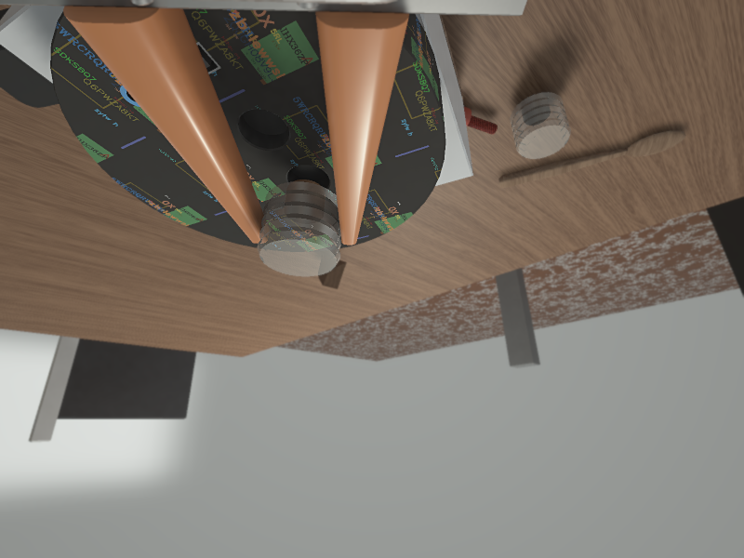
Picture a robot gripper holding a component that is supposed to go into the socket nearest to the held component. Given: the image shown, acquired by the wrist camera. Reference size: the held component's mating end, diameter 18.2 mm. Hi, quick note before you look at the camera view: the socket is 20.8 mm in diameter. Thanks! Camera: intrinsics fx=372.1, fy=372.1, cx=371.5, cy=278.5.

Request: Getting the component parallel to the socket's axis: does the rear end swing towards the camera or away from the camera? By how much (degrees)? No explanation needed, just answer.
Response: 0°

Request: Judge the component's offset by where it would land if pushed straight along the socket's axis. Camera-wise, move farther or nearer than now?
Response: Farther
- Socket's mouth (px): (308, 180)
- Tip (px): (306, 191)
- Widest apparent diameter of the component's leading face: 37 px
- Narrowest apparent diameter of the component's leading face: 23 px
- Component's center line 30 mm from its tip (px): (300, 245)
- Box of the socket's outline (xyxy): [287, 165, 329, 194]
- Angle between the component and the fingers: 90°
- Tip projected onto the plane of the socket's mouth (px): (307, 176)
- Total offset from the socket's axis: 3.0 mm
